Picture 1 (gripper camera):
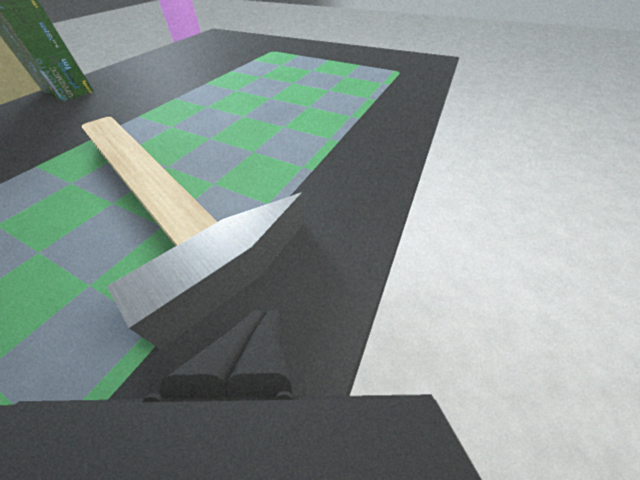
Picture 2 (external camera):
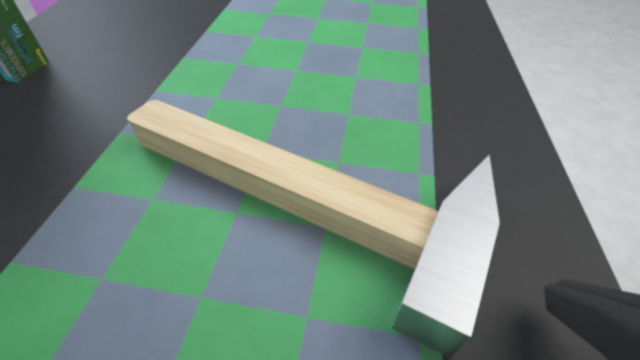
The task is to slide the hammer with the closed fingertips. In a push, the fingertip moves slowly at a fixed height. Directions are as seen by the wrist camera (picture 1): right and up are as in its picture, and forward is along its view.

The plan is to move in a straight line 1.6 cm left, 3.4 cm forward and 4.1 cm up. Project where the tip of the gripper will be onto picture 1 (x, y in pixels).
(251, 241)

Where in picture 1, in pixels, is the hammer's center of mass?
(205, 253)

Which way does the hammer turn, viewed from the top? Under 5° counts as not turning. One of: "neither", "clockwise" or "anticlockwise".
anticlockwise

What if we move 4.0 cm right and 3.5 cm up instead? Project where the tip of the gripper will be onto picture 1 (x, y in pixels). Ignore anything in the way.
(347, 252)
